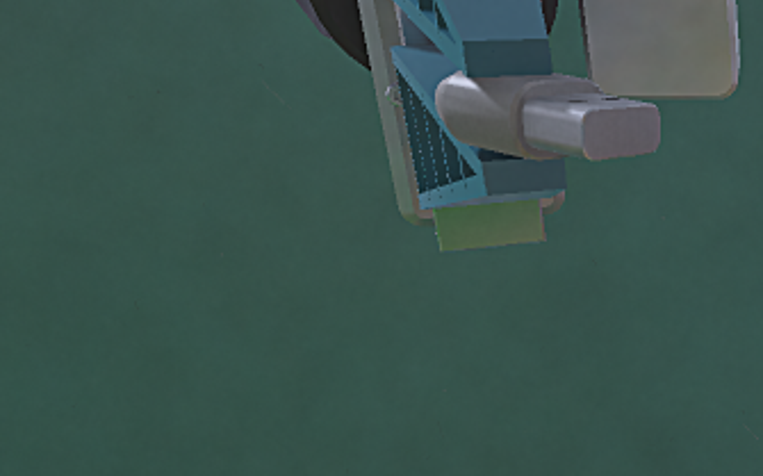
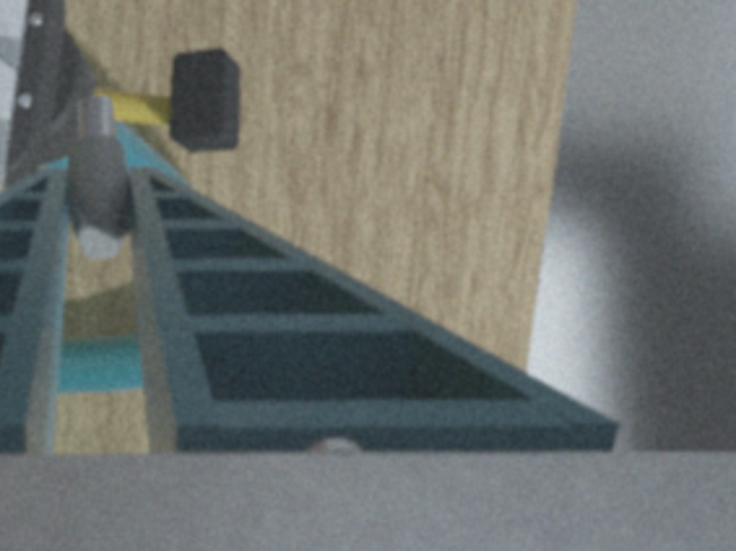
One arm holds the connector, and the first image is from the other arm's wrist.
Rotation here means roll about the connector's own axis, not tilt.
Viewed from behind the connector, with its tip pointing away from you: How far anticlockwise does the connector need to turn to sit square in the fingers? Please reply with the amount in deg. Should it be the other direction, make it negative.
-6.5
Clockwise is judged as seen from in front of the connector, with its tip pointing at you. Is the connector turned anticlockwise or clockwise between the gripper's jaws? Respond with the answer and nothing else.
Clockwise
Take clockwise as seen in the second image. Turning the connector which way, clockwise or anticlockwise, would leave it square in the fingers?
Clockwise
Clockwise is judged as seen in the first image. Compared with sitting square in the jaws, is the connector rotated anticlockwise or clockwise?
Clockwise
